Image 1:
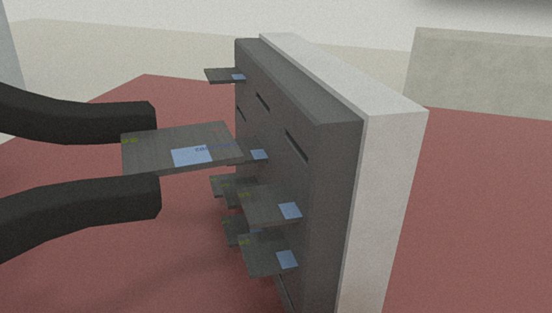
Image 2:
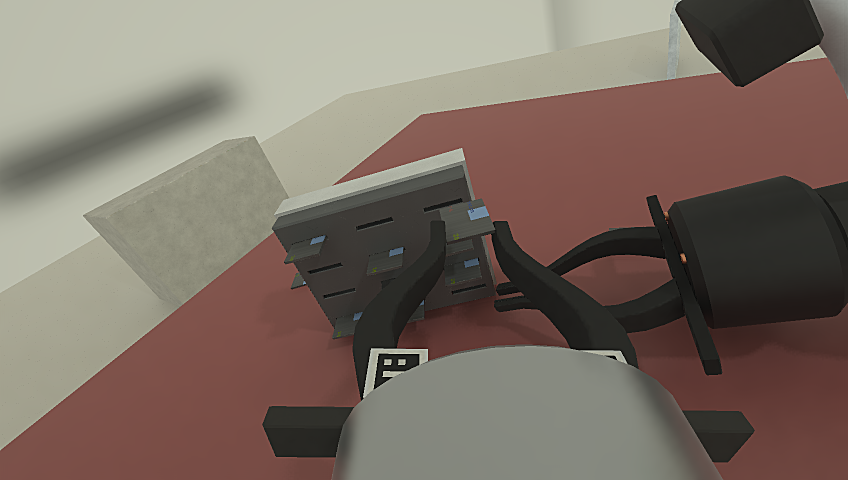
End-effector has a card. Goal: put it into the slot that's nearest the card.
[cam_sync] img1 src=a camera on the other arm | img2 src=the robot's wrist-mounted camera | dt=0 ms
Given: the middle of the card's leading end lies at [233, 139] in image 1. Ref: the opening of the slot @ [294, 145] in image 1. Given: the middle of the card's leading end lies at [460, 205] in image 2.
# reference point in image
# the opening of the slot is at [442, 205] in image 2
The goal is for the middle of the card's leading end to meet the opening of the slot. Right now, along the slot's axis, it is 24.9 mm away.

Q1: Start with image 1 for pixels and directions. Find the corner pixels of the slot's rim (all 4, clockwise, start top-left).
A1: [284, 128], [307, 158], [306, 165], [284, 135]
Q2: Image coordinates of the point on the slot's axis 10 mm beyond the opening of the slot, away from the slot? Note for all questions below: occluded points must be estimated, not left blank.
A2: [268, 148]
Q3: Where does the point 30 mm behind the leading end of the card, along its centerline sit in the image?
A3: [129, 155]
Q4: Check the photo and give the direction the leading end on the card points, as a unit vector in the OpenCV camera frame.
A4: [0.94, -0.16, 0.32]
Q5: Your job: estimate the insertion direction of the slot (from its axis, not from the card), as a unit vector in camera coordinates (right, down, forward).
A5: [0.96, -0.10, 0.28]
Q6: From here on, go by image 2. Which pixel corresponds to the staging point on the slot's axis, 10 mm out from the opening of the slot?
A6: [443, 213]
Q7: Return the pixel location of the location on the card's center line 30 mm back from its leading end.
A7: [470, 235]
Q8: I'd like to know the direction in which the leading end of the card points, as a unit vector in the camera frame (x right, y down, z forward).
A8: [-0.08, -0.56, 0.83]
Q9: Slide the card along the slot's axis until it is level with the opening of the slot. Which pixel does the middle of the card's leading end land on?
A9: [457, 185]
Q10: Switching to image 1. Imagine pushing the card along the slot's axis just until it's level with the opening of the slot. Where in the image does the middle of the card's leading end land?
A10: [309, 132]
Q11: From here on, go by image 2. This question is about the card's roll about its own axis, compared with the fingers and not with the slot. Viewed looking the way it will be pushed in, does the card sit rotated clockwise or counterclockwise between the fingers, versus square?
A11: counterclockwise
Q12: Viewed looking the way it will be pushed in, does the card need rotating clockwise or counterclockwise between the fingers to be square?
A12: clockwise
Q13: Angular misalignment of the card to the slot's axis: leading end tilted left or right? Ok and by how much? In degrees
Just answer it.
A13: left, 4°
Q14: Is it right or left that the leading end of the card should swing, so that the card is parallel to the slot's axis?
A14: right
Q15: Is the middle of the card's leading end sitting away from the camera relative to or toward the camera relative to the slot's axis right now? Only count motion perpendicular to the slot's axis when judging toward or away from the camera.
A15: toward
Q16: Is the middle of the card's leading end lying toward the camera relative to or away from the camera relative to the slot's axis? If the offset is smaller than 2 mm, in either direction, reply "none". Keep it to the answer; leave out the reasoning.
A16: toward
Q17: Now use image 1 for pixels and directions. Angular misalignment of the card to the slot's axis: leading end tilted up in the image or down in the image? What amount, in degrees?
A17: up, 3°
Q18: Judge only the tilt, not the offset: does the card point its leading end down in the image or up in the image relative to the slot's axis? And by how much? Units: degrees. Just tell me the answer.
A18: up, 3°
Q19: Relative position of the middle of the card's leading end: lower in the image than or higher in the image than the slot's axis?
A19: higher
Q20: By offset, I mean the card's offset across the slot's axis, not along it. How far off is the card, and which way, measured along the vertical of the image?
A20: 4.1 mm toward the top
